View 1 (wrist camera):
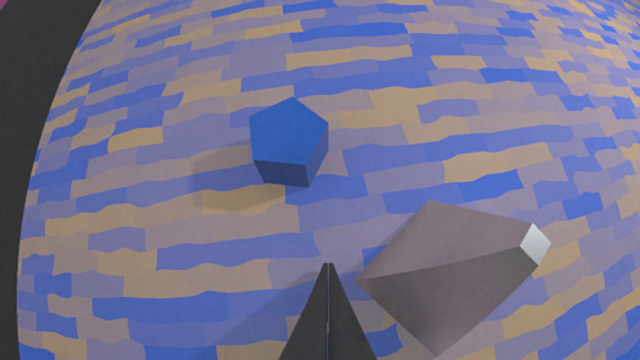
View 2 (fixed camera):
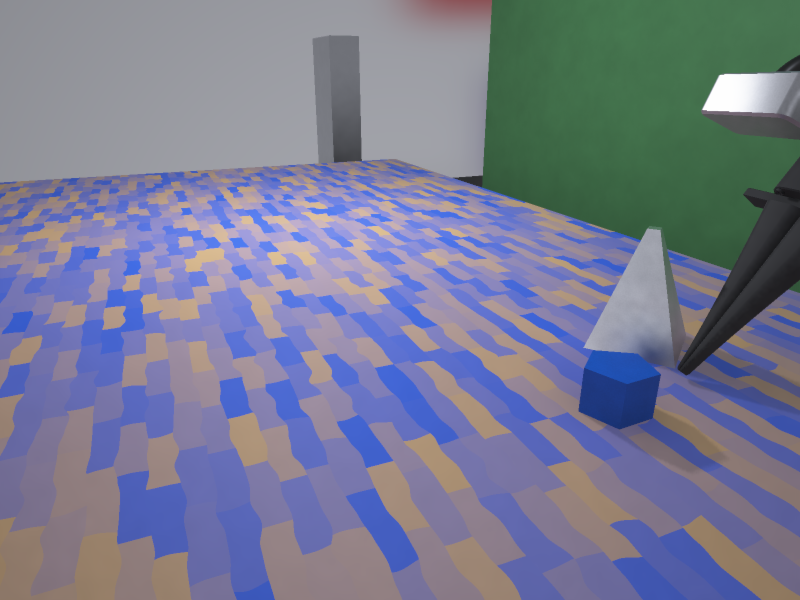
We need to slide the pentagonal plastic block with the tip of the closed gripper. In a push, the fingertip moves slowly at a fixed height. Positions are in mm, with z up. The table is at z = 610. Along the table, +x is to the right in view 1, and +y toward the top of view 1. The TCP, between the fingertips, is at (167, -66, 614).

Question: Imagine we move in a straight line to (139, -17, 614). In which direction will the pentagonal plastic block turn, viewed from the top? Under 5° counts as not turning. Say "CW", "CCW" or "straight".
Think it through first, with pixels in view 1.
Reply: The push goes from (328, 267) to (274, 172).
In view 1, it goes mostly up.
The center of mass is at (288, 144). Projected to the push's height, it's at (290, 153).
The push's line passes left of the center of mass.
Pushing up, left of the center of mass, turns it clockwise.
Answer: CW
